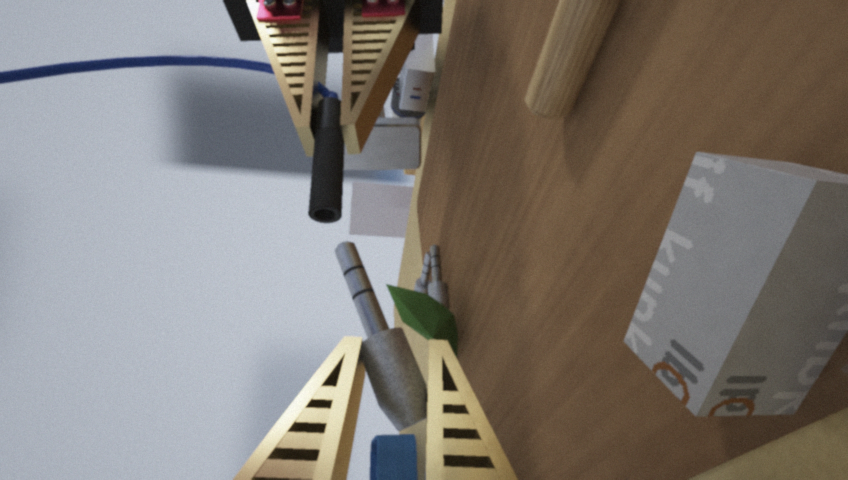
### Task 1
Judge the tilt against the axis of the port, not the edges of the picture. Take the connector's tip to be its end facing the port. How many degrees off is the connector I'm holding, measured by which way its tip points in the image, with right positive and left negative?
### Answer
-20°
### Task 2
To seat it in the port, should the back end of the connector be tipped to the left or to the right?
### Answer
left
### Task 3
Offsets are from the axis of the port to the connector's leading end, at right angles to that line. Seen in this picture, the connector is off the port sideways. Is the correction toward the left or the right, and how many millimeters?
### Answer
Toward the left, 5.9 mm
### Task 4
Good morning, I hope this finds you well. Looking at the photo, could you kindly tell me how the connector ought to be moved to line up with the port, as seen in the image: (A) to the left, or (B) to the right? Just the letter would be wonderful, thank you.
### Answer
A
